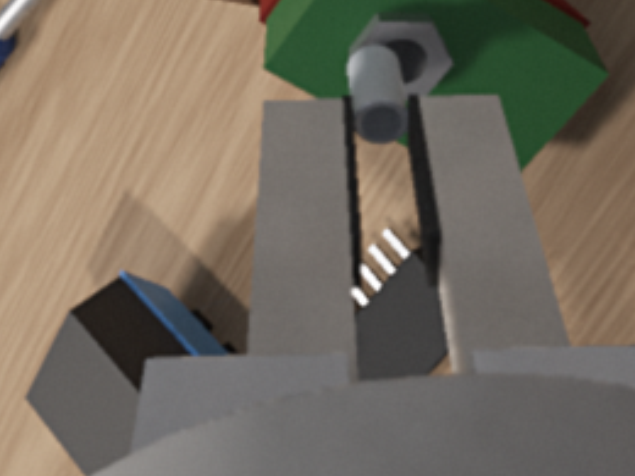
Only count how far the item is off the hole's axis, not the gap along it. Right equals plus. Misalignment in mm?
-5 mm
